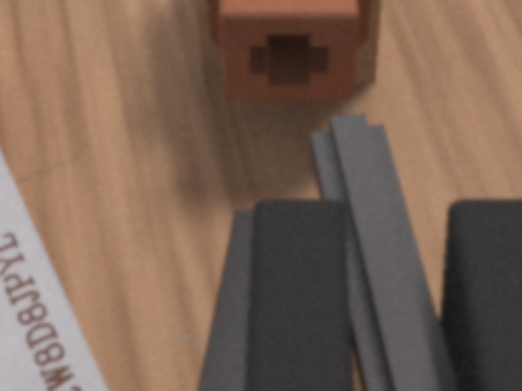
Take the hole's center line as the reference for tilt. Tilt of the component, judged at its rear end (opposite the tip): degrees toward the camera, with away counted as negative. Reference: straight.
5°
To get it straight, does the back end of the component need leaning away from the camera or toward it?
Away from the camera
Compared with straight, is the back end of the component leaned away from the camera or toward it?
Toward the camera
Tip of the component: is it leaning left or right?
Left.
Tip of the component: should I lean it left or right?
Right.
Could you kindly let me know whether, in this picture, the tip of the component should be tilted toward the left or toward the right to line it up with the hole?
The tip should be tilted toward the right.
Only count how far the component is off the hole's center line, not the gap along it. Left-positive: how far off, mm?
-6.2 mm
